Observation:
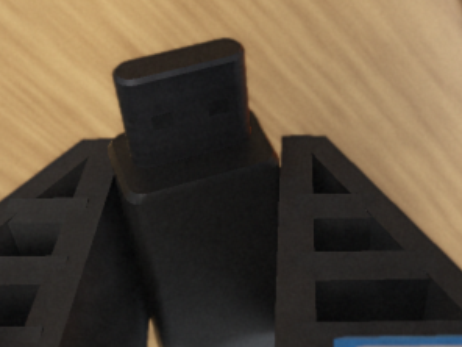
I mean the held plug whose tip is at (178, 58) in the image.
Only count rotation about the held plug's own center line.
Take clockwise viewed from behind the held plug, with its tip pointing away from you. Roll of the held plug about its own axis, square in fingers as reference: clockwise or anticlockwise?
Clockwise
